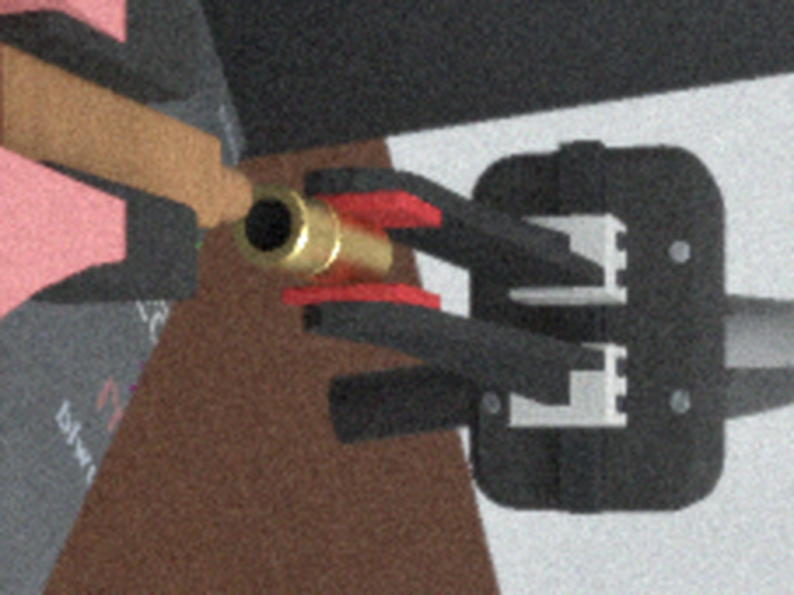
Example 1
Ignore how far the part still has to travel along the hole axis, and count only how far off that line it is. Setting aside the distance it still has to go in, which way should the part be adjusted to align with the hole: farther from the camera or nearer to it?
Farther

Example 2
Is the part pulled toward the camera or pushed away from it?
pulled

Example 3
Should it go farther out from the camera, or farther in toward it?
Farther out from the camera, 1.2 mm.

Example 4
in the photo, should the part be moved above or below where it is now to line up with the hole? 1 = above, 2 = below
2

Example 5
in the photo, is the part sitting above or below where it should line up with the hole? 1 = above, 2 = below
1
